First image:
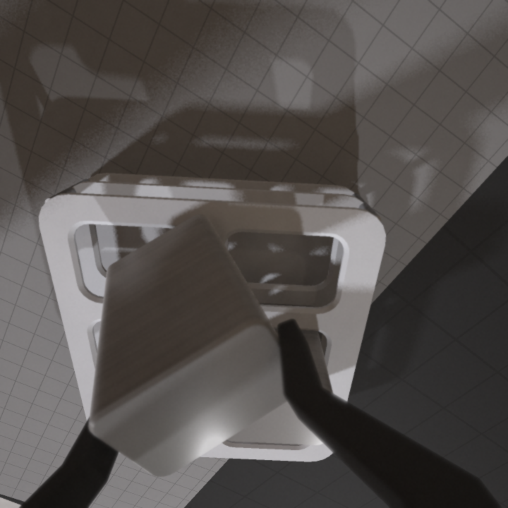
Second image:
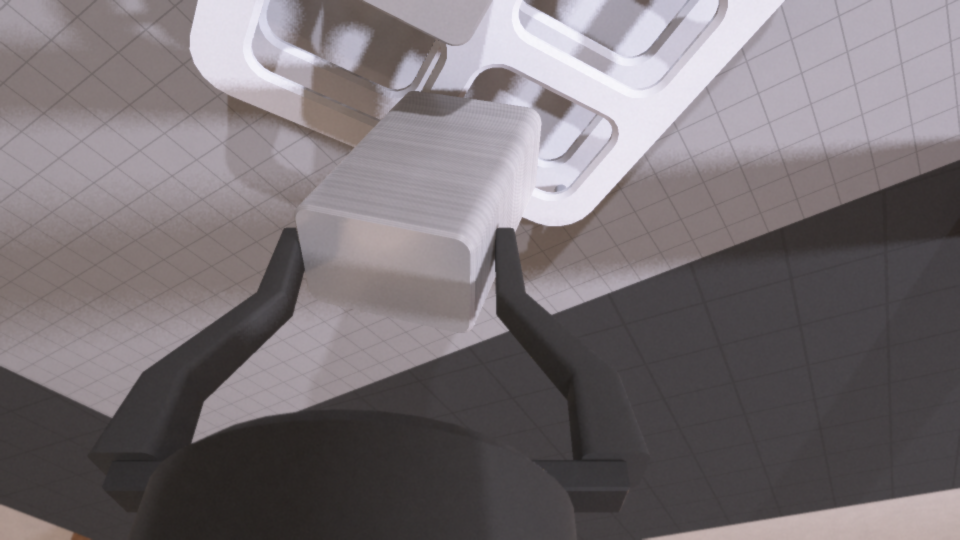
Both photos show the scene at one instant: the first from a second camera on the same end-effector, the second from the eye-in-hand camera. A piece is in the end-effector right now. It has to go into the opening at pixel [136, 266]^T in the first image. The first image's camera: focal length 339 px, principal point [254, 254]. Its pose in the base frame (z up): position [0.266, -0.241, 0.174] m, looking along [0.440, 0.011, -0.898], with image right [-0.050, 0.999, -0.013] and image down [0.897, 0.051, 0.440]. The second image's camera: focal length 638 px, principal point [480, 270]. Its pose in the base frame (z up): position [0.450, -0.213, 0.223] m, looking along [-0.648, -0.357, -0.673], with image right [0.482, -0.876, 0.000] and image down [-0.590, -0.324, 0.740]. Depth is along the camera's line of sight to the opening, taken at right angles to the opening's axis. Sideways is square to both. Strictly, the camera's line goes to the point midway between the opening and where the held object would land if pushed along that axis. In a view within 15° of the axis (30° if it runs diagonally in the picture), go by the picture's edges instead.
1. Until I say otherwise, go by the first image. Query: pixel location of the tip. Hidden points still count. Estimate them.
[173, 267]
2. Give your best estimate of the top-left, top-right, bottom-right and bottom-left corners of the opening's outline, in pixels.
[69, 224], [193, 230], [196, 304], [84, 299]
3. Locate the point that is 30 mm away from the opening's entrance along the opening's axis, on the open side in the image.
[110, 304]
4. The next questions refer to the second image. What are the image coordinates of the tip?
[470, 142]
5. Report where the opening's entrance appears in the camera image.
[527, 138]
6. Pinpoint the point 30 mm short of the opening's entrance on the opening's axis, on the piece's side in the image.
[531, 195]
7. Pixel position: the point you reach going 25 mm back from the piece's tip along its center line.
[446, 179]
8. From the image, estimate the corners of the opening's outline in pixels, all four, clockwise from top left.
[487, 61], [622, 129], [559, 202], [434, 148]
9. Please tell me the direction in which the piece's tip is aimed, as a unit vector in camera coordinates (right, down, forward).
[0.29, -0.59, 0.75]
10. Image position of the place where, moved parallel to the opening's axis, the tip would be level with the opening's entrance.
[471, 127]
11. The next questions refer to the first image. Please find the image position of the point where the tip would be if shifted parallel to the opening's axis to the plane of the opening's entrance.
[178, 258]
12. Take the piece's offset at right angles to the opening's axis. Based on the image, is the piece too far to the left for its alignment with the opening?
No
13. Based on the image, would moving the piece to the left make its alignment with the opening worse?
No
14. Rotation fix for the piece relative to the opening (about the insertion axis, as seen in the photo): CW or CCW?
CW
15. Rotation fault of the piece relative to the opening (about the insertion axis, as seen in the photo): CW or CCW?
CCW
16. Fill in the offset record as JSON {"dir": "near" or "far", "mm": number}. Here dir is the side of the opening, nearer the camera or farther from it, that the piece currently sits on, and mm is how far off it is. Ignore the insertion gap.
{"dir": "near", "mm": 14.2}
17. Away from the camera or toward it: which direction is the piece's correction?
Away from the camera.
